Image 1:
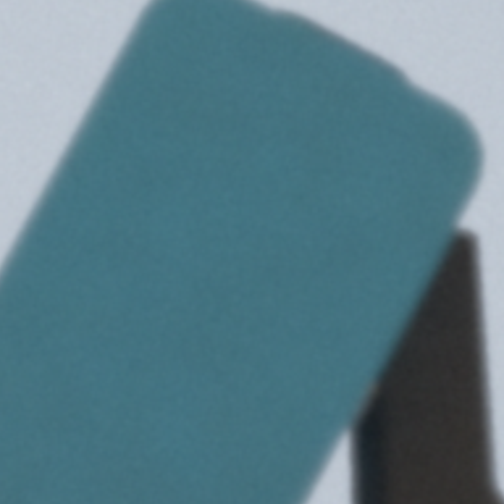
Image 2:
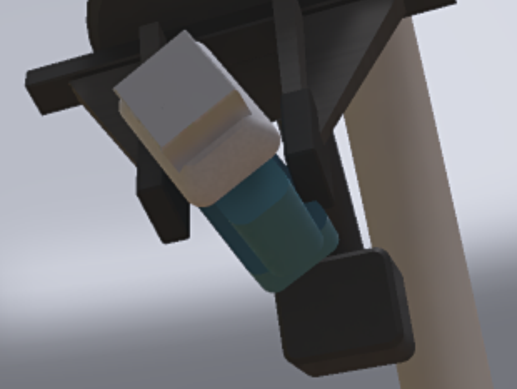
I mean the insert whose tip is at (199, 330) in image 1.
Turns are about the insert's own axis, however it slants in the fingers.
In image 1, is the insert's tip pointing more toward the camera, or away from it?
Away
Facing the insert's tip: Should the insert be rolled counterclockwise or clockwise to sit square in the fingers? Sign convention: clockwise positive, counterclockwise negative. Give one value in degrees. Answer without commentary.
28
